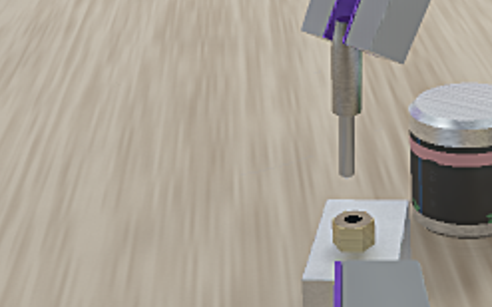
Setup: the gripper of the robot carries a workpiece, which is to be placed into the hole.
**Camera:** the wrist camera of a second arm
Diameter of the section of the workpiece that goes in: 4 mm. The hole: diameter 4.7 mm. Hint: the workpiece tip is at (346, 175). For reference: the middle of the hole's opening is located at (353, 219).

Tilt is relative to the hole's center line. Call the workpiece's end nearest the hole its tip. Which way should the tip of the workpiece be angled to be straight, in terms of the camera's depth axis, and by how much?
Toward the camera, 4°
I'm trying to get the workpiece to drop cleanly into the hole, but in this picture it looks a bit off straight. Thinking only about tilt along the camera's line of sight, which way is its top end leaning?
Toward the camera
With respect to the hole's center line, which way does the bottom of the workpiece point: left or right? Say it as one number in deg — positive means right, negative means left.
-3
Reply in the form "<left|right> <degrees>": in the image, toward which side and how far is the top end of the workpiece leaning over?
right 3
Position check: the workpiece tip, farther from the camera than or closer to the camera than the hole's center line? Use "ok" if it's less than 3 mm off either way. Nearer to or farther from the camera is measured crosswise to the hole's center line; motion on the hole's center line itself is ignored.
ok
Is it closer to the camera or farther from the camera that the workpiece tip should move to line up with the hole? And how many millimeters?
1.4 mm closer
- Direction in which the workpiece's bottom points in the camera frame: [-0.01, 0.90, 0.43]
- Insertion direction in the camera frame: [0.04, 0.93, 0.37]
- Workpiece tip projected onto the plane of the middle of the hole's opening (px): (349, 216)
